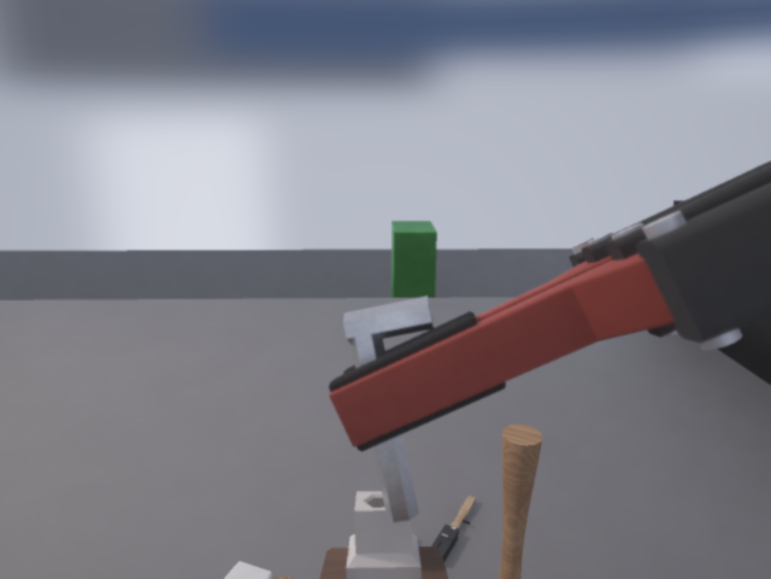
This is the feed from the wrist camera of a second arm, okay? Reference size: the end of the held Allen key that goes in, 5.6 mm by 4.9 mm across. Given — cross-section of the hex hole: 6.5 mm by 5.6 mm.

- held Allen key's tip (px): (403, 516)
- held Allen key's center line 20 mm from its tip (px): (379, 403)

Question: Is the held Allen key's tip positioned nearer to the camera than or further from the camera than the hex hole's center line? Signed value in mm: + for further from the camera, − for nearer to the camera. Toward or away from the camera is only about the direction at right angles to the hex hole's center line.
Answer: -9

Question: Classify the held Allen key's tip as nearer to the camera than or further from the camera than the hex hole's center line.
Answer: nearer

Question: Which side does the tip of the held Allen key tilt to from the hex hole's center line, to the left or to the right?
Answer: right
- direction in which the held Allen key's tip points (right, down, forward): [0.20, 0.98, 0.01]
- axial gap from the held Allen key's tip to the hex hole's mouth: 1 mm

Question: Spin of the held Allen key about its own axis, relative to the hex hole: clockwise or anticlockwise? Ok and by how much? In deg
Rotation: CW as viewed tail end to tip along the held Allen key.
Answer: clockwise, 8 degrees
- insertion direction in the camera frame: [0.01, 1.00, 0.03]
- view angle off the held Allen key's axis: 68 degrees
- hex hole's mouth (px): (382, 500)
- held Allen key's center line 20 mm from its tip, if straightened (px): (402, 401)
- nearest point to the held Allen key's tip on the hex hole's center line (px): (382, 497)
